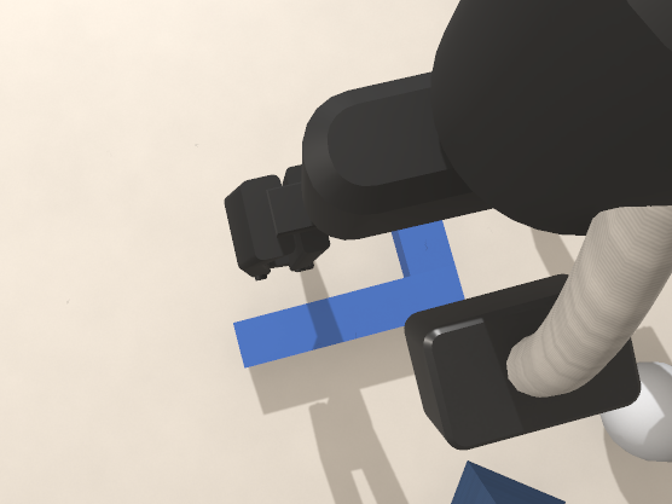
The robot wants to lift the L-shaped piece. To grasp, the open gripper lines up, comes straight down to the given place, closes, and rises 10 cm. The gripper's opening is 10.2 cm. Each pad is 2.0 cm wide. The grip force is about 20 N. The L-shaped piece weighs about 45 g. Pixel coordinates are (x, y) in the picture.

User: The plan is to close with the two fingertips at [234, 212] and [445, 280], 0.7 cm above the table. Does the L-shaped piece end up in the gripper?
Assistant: No
